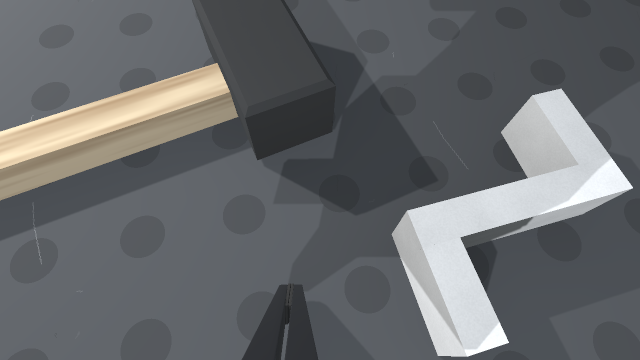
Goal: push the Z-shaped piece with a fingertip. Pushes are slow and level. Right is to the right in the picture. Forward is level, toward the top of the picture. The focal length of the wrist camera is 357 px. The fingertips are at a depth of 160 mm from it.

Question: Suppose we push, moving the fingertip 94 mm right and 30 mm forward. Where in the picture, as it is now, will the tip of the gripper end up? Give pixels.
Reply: (486, 228)

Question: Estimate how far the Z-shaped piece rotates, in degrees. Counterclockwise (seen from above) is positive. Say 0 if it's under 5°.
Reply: 0
